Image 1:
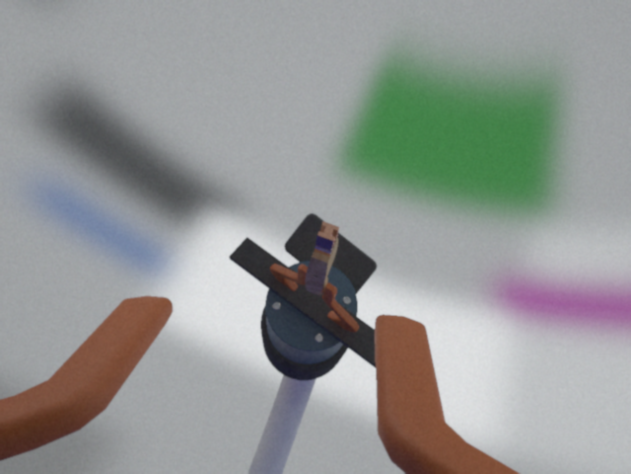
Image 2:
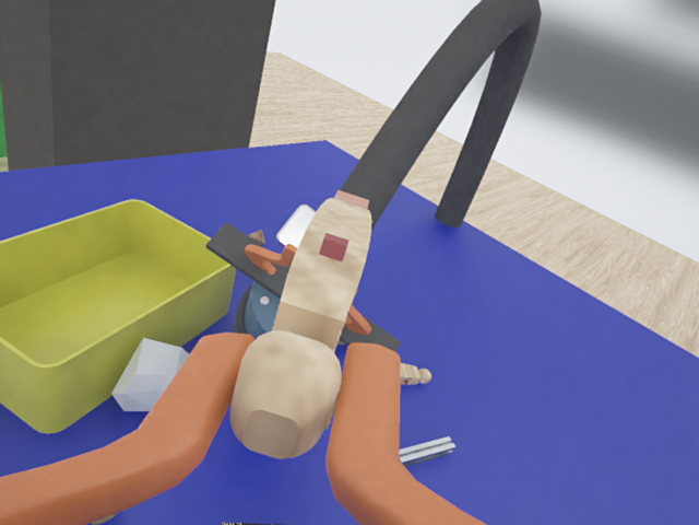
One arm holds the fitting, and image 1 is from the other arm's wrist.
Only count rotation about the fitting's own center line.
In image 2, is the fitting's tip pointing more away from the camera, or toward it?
Away

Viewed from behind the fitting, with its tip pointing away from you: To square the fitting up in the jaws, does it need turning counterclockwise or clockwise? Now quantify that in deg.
Counterclockwise, 16°

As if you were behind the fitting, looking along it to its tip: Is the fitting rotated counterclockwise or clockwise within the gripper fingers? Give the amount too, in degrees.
Clockwise, 16°

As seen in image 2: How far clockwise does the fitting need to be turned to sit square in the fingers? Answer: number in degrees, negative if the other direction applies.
-16

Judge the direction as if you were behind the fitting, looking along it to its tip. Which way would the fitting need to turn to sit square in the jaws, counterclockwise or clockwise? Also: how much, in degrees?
Counterclockwise, 16°
